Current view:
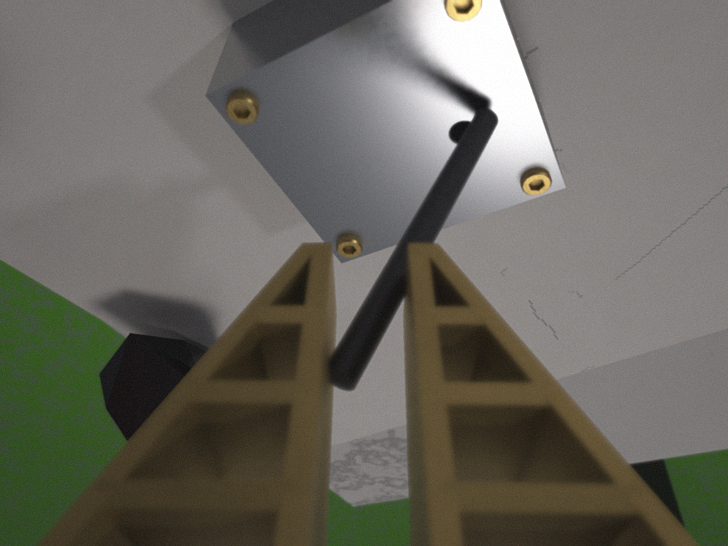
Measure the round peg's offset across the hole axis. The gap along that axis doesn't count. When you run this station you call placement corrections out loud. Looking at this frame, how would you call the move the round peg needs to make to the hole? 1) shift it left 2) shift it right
1
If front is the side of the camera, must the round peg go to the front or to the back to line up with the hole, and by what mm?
To the back, 4.1 mm.
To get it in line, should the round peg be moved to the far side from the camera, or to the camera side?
To the far side from the camera, 4.1 mm.
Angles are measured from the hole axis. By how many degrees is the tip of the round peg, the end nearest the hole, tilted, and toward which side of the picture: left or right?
23° to the right
